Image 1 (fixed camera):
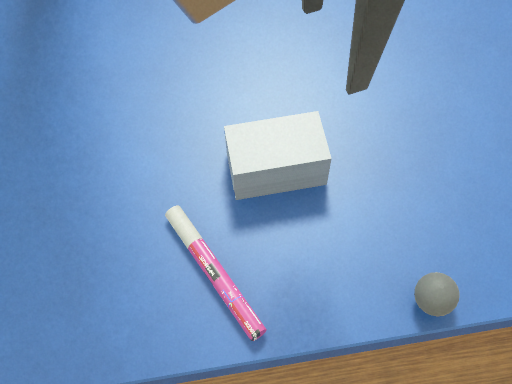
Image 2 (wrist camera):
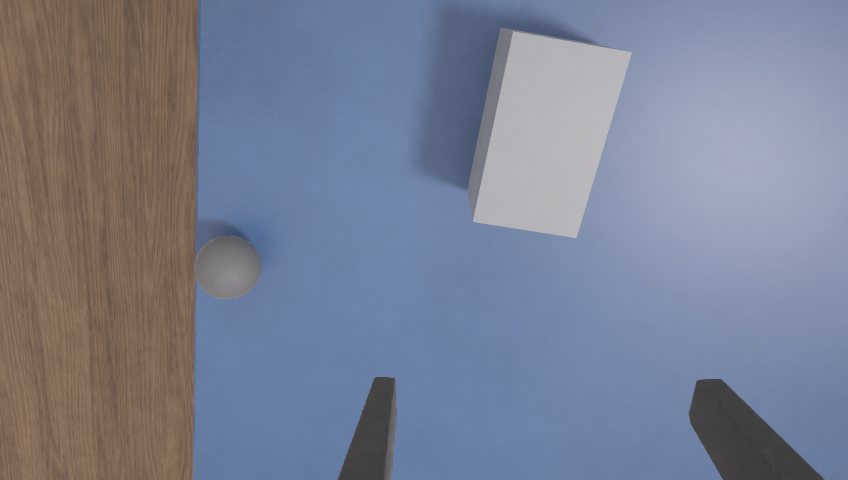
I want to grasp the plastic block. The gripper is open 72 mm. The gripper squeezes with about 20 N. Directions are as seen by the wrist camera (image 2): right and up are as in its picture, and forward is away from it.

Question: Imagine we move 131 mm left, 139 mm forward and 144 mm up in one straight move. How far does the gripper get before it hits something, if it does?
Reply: All the way

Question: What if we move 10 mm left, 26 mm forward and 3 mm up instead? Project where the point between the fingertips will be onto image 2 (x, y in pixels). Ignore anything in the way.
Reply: (487, 358)

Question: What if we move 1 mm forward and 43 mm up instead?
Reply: (543, 219)

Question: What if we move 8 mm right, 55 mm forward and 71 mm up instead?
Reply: (531, 144)

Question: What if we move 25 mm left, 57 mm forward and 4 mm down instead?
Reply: (436, 361)

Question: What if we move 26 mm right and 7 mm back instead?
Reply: (660, 405)

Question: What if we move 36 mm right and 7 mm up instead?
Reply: (690, 368)

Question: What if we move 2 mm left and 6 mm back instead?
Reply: (541, 404)
